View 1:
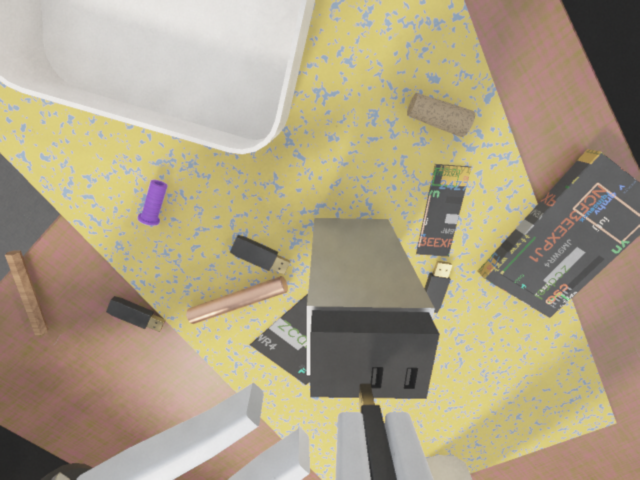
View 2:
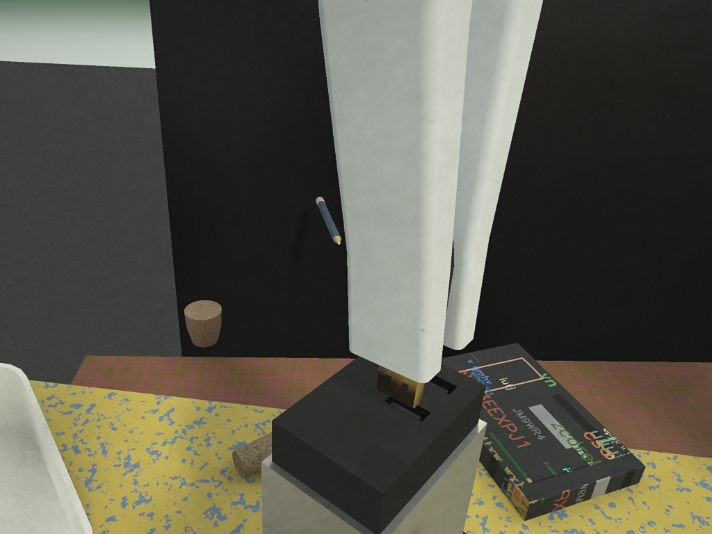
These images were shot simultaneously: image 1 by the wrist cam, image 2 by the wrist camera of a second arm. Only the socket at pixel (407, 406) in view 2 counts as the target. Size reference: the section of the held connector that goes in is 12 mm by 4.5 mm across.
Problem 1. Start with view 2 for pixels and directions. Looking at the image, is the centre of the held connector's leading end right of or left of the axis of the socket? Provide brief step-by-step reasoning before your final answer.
Leading end at (398, 395), socket at (407, 406)
Gap along the axis ≈ 8.4 mm
Pushed straight in, it lands at (395, 419)
Its miss has a component of 10.0 px left
Scale that way ≈ 3.61 px/mm
Offset = 10.0 / 3.61 = 2.8 mm
So: Left
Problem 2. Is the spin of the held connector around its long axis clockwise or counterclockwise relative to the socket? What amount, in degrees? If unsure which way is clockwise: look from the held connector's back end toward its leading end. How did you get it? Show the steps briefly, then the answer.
Across its leading end, its midline runs from (380, 386) to (418, 405)
Matched to the socket, that would run from (380, 385) to (417, 405)
So it's rolled about 1° counterclockwise
So: Counterclockwise, 1 deg
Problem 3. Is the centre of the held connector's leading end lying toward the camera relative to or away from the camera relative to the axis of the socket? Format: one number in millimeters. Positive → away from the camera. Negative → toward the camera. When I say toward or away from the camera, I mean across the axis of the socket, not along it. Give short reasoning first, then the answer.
View 2: leading end at (398, 395), socket at (407, 406)
View 1: leading end at (364, 393), socket at (376, 377)
Let g be the gap along the axis, d the offset away from view 2's camera, and s the offset to the right in view 2
s ≈ -2.8 mm
In view 2 it looks 2.6 mm out along the axis: 0.75 g + 0.66 d + 0.01 s = 2.6
In view 1 it looks -6.2 mm across the axis (right is positive): 0.96 d + 0.28 s = -6.2
Solving: g = 8.5 mm, d = -5.6 mm
So: -5.6
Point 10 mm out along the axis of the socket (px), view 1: (380, 396)
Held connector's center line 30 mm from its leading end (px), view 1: (377, 466)
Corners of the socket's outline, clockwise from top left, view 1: (372, 367), (383, 367), (381, 388), (369, 388)
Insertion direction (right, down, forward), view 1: [0.00, -0.41, 0.91]
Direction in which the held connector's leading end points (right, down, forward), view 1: [-0.04, -0.39, 0.92]
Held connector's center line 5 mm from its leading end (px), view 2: (400, 380)
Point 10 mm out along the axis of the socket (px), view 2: (411, 379)
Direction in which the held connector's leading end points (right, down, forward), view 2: [-0.07, 0.89, 0.44]
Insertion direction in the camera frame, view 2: [-0.06, 0.88, 0.48]
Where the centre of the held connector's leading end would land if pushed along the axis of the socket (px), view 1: (362, 378)
